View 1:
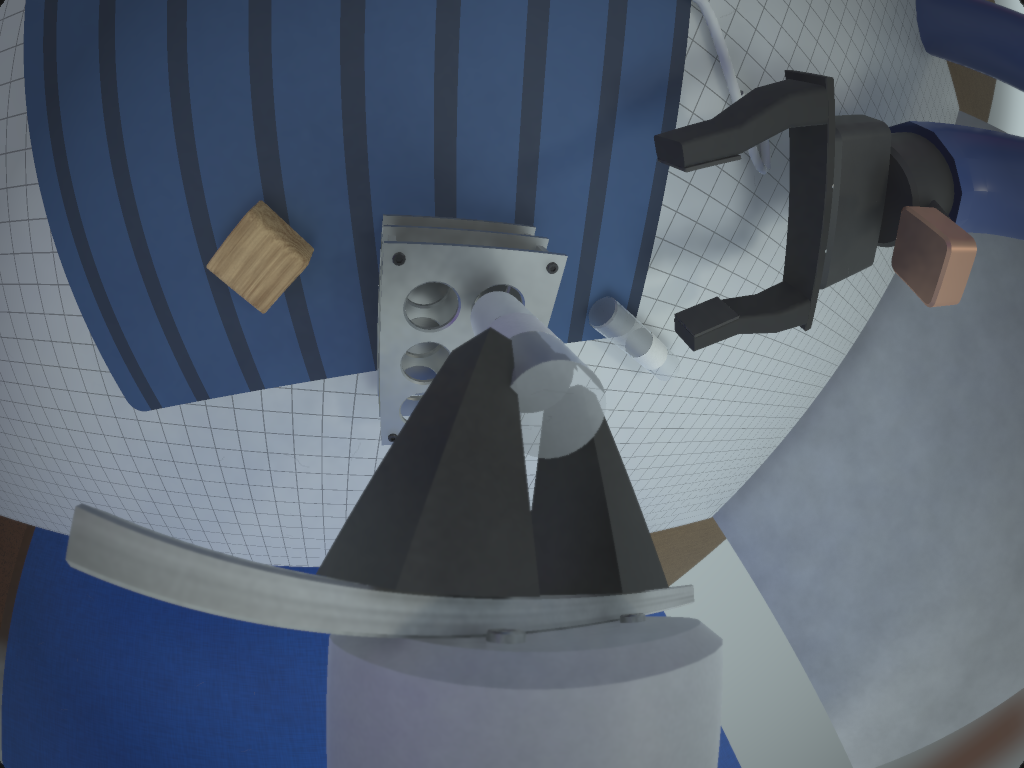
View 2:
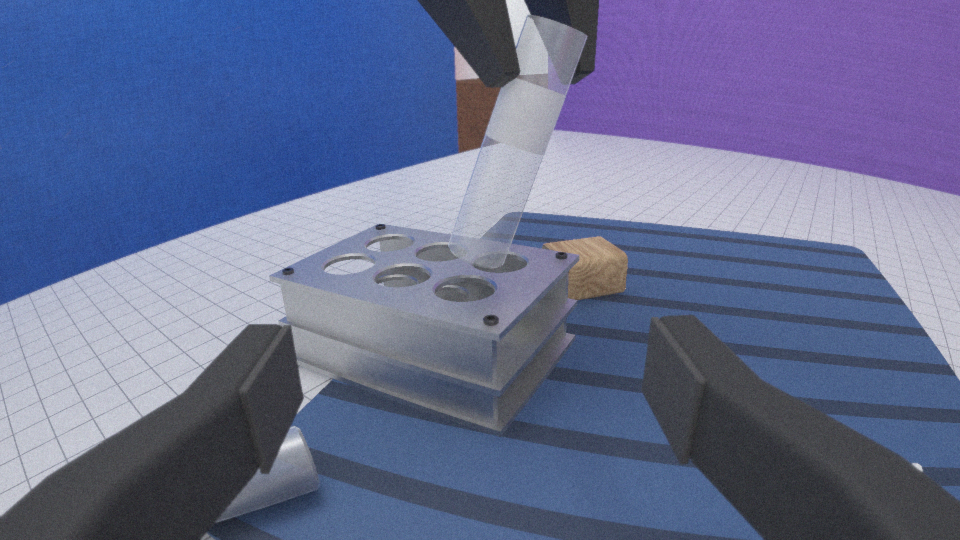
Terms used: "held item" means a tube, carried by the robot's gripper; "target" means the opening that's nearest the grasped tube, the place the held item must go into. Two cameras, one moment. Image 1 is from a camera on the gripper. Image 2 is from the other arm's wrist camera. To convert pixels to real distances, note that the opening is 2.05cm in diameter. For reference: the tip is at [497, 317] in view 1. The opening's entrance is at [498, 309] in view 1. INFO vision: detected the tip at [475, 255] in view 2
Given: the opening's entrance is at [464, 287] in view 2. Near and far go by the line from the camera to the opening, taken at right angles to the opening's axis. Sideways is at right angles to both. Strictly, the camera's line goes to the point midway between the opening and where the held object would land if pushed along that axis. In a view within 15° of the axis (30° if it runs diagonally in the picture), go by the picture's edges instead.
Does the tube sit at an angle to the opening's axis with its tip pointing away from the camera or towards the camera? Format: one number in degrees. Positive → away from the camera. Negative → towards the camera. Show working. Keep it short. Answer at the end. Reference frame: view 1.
If it were straight, the tube would be seen about 34° from end-on
It's seen about 14° from end-on
Its tail end leans 34 - 14 = 20° towards the camera, so its tip points away from the camera
Answer: 20

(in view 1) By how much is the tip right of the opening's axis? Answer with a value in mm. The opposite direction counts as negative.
-2.0

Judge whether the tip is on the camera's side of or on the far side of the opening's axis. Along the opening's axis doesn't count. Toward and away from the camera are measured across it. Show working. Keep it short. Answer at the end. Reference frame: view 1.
View 1: tip at [497, 317], opening at [498, 309]
View 2: tip at [475, 255], opening at [464, 287]
Let g be the gap along the axis, d the offset away from view 1's camera, and s the offset to the right in view 1
s ≈ -2.0 mm
In view 1 it looks 2.3 mm out along the axis: 0.55 g + 0.83 d + 0.01 s = 2.3
In view 2 it looks 10.4 mm out along the axis: 0.91 g - 0.03 d - 0.41 s = 10.4
Solving: g = 10.4 mm, d = -4.1 mm
Answer: camera's side

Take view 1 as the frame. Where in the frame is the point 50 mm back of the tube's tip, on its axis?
[523, 360]

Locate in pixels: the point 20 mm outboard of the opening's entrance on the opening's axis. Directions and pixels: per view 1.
[513, 336]

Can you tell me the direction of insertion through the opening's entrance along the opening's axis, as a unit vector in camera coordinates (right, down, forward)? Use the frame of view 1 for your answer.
[-0.29, -0.63, 0.72]

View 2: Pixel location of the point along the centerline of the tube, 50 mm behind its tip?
[525, 113]

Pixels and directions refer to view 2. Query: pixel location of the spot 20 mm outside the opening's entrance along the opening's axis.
[462, 231]

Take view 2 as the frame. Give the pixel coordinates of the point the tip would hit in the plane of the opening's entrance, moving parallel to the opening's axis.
[476, 284]

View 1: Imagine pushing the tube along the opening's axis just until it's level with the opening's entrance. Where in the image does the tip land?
[489, 303]
